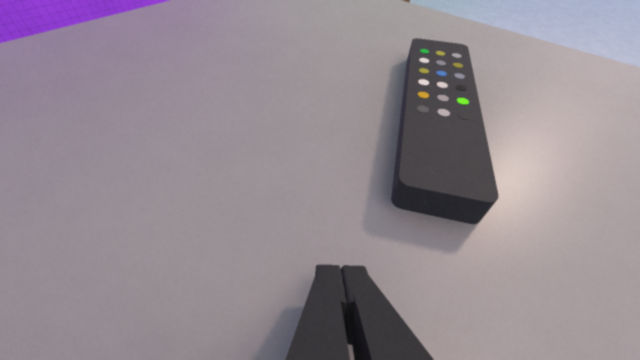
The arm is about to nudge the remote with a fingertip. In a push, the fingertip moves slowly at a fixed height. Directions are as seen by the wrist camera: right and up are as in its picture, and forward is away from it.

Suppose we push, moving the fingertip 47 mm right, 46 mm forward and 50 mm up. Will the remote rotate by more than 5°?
No
